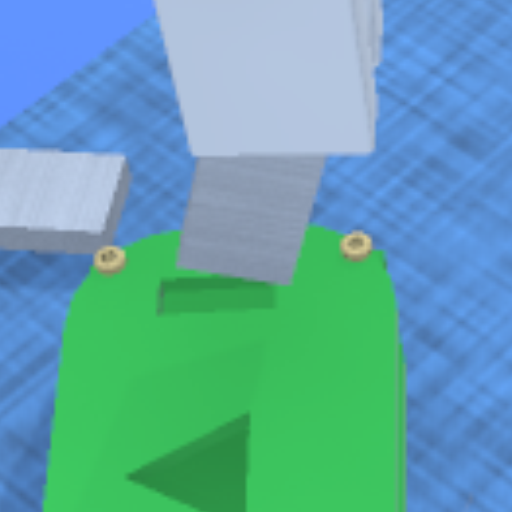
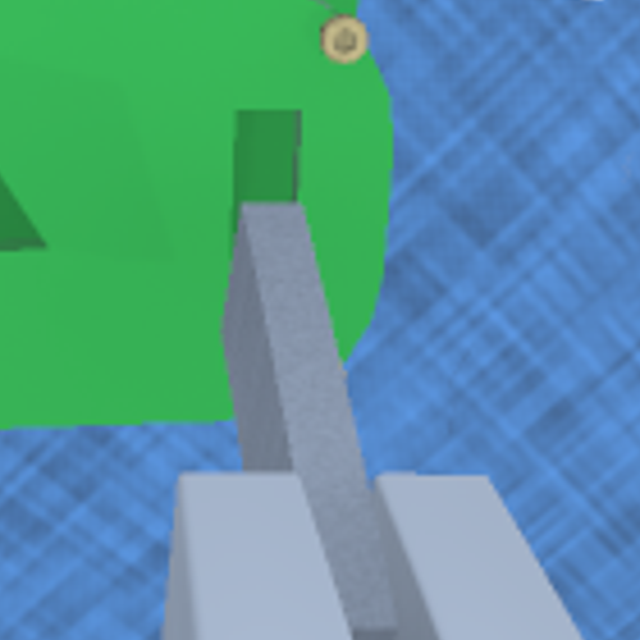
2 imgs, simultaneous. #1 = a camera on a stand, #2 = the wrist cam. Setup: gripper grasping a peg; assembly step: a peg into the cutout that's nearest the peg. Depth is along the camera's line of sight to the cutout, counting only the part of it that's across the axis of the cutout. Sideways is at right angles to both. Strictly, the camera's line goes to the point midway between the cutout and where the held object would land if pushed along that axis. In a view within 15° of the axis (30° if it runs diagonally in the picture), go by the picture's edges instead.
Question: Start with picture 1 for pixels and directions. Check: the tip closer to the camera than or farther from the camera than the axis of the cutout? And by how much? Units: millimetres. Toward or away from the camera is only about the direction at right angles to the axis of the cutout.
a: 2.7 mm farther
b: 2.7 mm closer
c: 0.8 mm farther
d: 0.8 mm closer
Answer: b
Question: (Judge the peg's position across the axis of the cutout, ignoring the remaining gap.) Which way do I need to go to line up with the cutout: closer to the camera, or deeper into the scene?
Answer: Deeper into the scene.
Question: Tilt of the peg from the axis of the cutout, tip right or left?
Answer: Left
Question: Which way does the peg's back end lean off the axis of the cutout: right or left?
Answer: Right
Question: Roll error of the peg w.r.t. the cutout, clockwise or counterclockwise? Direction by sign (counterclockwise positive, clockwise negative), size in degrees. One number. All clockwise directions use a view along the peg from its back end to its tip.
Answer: -3
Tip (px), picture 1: [235, 261]
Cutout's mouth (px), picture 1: [217, 293]
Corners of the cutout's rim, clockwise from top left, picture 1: [159, 279], [276, 272], [274, 308], [156, 314]
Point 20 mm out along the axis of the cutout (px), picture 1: [193, 197]
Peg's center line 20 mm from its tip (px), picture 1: [259, 163]
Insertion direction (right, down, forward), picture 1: [0.02, 0.62, 0.79]
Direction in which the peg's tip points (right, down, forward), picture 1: [-0.27, 0.60, 0.75]
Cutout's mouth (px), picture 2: [265, 191]
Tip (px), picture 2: [260, 269]
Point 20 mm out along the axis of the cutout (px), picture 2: [308, 281]
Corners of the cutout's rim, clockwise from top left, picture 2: [235, 110], [302, 110], [293, 268], [229, 270]
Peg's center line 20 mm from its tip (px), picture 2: [293, 435]
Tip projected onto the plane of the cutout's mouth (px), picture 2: [243, 230]
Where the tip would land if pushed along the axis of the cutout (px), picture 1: [244, 303]
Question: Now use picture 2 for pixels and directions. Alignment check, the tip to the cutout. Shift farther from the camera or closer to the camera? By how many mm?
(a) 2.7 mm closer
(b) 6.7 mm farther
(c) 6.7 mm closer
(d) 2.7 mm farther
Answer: a
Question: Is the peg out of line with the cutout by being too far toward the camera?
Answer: No
